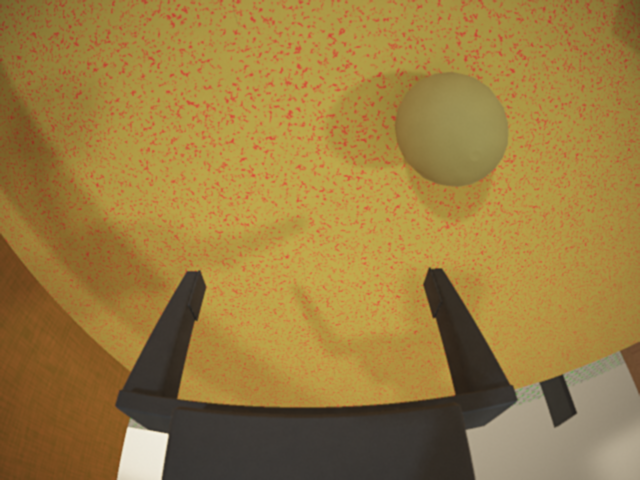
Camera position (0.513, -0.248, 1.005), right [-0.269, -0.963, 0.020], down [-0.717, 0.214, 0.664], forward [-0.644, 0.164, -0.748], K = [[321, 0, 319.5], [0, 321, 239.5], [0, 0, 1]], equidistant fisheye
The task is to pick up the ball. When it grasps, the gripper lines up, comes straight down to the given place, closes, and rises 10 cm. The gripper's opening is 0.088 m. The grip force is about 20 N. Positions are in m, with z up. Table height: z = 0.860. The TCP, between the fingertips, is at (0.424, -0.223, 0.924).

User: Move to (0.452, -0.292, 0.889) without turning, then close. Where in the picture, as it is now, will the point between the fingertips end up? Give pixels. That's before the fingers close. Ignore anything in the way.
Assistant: (455, 134)

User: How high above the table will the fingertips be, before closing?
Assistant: 0.029 m

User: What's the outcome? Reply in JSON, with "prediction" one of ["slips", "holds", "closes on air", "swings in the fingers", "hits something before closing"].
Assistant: {"prediction": "holds"}

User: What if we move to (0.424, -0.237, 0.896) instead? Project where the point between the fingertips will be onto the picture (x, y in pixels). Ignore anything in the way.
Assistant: (345, 224)

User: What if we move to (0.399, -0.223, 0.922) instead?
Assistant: (331, 310)
